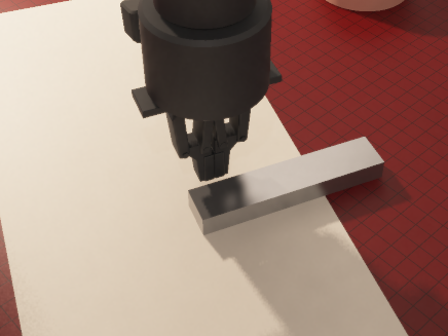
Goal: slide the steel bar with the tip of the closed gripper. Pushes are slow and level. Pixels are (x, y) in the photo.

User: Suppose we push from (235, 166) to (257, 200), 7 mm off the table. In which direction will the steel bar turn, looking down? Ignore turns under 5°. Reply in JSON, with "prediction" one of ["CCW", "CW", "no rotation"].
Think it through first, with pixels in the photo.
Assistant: In the photo, it goes mostly down.
The center of mass is at (288, 183).
The push's line passes left of the center of mass.
Pushing down, left of the center of mass, turns it counterclockwise.
Answer: {"prediction": "CCW"}
